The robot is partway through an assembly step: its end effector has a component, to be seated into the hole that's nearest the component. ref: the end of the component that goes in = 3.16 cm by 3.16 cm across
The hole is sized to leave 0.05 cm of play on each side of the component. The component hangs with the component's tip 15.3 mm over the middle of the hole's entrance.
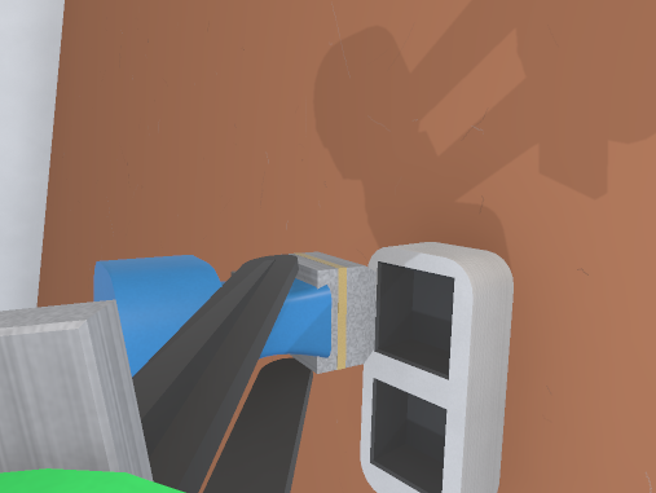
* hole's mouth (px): (411, 317)
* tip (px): (354, 302)
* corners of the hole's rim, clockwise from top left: (379, 264), (451, 280), (446, 376), (376, 349)
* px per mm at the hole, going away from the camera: 2.1
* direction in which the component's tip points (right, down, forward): [0.84, -0.05, 0.54]
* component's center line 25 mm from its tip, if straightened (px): (296, 314)
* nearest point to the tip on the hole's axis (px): (381, 325)
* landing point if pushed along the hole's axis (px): (385, 295)
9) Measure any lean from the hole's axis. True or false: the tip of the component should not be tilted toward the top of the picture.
False
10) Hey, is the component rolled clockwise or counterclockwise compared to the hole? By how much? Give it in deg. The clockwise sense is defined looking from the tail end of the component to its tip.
1° counterclockwise
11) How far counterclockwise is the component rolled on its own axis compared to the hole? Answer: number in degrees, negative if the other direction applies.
1
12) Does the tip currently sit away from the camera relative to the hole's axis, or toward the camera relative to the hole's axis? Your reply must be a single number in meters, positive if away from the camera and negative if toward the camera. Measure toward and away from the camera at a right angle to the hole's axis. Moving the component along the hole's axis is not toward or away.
0.010
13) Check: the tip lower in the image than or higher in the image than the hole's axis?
higher
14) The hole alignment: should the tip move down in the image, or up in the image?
down
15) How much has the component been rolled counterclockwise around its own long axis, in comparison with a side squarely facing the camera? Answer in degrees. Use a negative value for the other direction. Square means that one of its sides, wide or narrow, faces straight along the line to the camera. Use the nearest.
-17
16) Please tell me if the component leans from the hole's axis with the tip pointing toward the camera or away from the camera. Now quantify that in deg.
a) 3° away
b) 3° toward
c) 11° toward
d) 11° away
c
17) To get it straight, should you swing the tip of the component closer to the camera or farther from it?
farther
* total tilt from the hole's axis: 12°
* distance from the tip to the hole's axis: 0.014 m
